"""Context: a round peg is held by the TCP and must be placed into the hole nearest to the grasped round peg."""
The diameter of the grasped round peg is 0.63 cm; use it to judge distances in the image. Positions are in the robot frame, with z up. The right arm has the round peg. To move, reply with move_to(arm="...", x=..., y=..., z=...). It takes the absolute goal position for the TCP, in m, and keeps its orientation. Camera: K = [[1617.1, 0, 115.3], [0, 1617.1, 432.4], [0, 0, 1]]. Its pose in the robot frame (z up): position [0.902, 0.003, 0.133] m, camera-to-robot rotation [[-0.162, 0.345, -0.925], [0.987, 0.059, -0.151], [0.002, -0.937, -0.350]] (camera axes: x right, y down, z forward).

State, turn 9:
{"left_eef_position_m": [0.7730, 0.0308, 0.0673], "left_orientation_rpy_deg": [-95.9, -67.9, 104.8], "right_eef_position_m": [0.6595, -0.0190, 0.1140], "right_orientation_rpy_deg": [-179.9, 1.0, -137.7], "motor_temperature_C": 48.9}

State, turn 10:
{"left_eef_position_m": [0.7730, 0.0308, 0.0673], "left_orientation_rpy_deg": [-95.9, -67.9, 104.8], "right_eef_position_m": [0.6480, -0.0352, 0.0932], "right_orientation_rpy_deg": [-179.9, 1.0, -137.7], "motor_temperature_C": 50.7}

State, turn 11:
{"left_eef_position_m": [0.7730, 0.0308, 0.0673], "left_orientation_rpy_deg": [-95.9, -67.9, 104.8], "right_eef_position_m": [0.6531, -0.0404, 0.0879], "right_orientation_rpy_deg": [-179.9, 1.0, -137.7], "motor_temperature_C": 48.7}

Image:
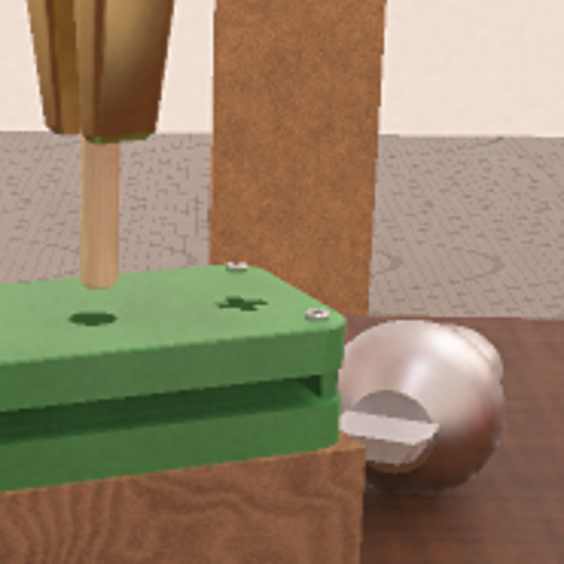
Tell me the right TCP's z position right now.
0.0879 m
